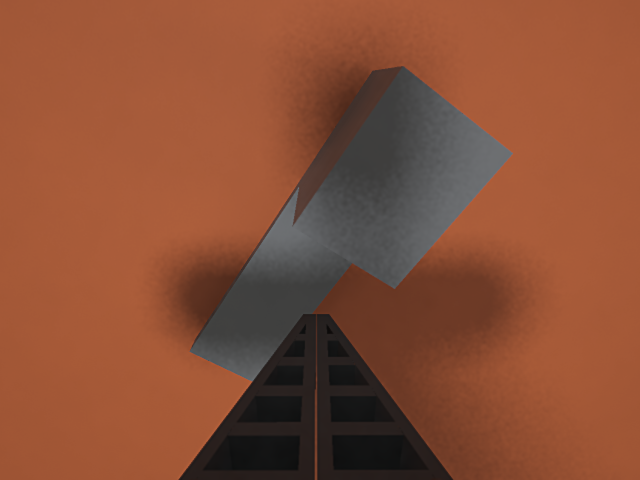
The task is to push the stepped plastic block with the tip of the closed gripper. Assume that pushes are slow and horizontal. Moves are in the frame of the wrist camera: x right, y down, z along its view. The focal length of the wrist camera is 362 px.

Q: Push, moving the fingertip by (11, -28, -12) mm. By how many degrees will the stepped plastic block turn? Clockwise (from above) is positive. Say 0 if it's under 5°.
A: 0

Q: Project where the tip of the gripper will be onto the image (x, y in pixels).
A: (357, 227)

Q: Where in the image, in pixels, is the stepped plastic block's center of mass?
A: (346, 211)

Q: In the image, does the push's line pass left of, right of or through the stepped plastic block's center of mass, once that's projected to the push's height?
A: Through it
